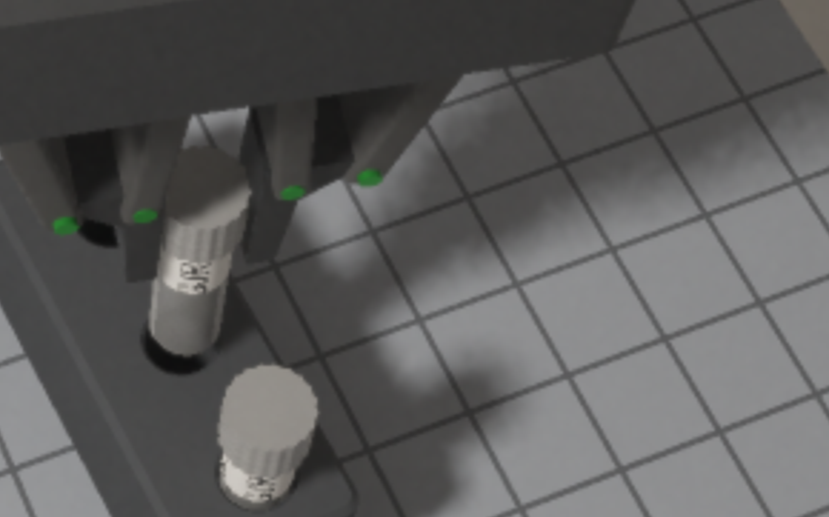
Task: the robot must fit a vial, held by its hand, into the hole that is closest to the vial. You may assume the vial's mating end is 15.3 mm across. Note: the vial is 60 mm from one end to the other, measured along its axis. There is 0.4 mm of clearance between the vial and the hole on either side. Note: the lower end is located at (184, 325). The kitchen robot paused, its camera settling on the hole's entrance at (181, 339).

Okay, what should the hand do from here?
It's lined up and straight, so guide it straight in.
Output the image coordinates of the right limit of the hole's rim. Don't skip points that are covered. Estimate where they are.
(217, 344)
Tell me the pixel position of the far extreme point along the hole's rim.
(185, 307)
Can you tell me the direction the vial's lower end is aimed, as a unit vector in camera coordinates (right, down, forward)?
[-0.02, 0.49, 0.87]
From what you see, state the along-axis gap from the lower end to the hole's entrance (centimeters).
0.7 cm
